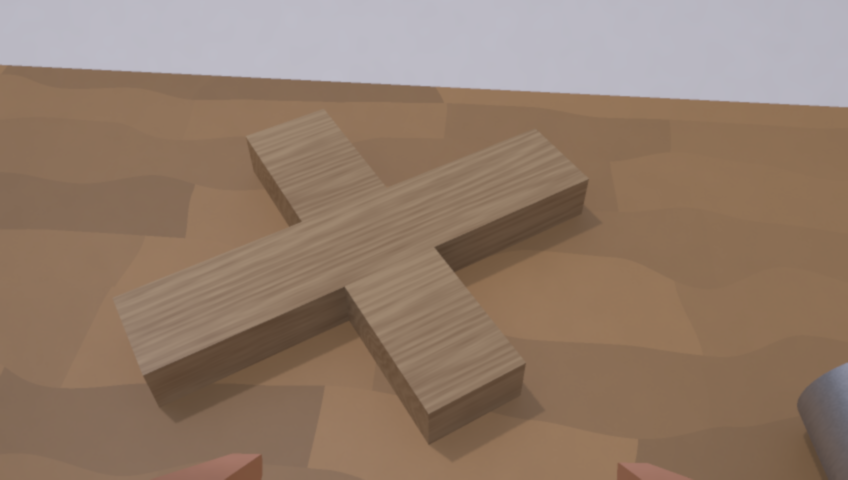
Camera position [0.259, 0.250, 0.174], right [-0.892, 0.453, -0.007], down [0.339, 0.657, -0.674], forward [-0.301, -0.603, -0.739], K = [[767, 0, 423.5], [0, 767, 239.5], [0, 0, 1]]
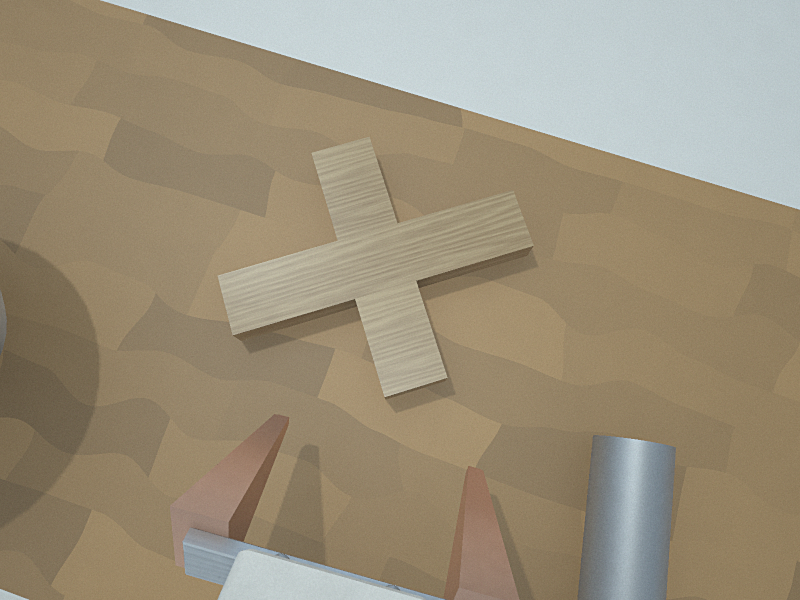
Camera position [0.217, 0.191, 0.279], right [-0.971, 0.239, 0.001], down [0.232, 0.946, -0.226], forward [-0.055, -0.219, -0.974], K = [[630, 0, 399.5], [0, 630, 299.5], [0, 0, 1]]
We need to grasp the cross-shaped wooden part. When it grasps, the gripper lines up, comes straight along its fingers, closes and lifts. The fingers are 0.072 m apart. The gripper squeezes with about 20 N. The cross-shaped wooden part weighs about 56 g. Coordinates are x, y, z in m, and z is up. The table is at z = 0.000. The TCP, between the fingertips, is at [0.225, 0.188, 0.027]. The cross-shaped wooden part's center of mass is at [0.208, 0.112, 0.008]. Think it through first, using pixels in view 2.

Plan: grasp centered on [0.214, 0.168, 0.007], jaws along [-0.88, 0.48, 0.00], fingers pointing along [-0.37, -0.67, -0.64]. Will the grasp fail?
Open fingertips: [312, 368] and [475, 411]
Their height above the table: 0.007 m
Way in: clear.
The fingers overlap it by 0.007 m from their tips.
They meet a corner or a slope.
That's too steep for friction to hold.
Answer: Yes
